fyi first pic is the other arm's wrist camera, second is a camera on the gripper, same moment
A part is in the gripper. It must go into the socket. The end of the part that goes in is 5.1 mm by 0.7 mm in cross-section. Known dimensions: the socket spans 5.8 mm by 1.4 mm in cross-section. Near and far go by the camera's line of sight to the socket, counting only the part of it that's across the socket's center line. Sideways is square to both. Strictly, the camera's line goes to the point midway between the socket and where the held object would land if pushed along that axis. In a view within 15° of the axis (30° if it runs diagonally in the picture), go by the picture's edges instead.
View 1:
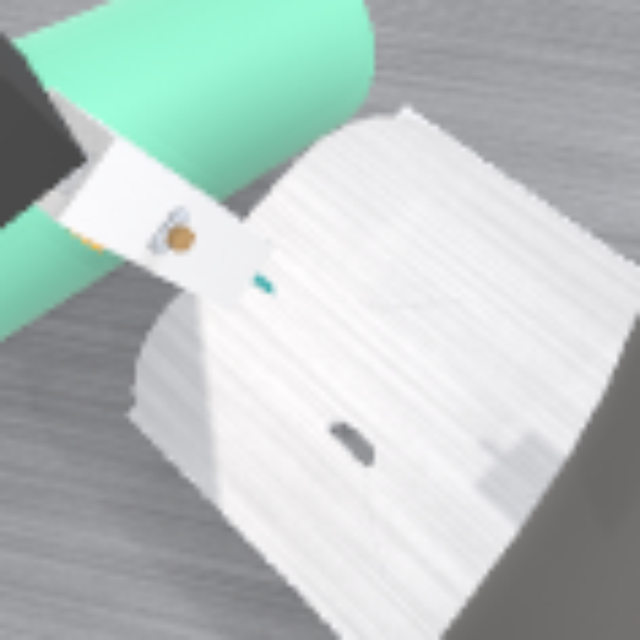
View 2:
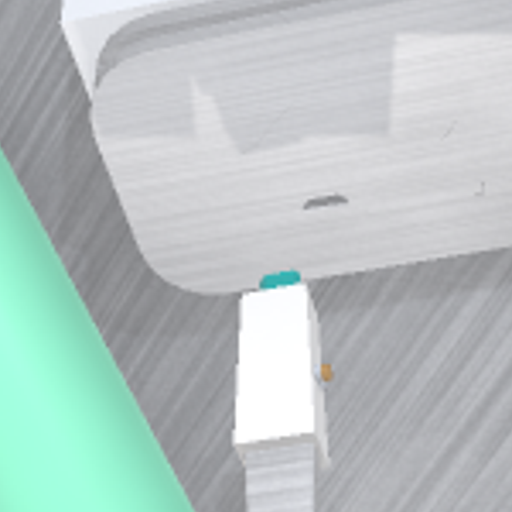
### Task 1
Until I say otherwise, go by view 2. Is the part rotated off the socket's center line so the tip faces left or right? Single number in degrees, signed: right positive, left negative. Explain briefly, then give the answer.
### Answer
Tip at (279, 274)
30 mm back along its center line: (282, 484)
If it were straight, that would be at (278, 467)
The difference has a component of 3.5 px right
At about 9.12 px/mm, that's 3.5 / 9.12 = 0.4 mm
Its tail end leans asin(0.4 / 30) = 1° that way, so its tip points left
Final answer: -1
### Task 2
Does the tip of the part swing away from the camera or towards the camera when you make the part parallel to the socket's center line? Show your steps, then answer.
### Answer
If it were straight, the part would be seen about 42° from end-on
It's seen about 48° from end-on
Its tail end leans 48 - 42 = 6° away from the camera, so its tip points towards the camera
Final answer: away
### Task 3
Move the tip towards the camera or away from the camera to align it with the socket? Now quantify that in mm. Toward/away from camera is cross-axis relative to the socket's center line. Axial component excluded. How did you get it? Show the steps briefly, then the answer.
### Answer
View 2: tip at (279, 274), socket at (324, 202)
View 1: tip at (257, 277), socket at (352, 441)
Let g be the gap along the axis, d the offset away from view 2's camera, and s the offset to the right in view 2
s ≈ -5.8 mm
In view 2 it looks 8.0 mm out along the axis: 0.63 g + 0.78 d + 0.02 s = 8.0
In view 1 it looks -5.6 mm across the axis (down is positive): 0.97 d + 0.26 s = -5.6
Solving: g = 18.1 mm, d = -4.2 mm
Final answer: 4.2 mm away
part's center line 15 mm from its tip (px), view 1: (146, 210)
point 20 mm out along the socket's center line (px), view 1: (235, 349)
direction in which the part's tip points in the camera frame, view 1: [0.71, 0.30, 0.64]
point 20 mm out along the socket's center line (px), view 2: (327, 311)
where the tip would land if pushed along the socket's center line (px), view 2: (280, 175)
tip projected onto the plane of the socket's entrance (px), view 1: (360, 364)
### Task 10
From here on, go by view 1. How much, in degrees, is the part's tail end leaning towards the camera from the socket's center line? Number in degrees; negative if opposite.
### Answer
-1
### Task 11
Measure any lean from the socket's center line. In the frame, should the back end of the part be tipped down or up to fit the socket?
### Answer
up
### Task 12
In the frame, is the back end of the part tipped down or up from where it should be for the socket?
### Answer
down
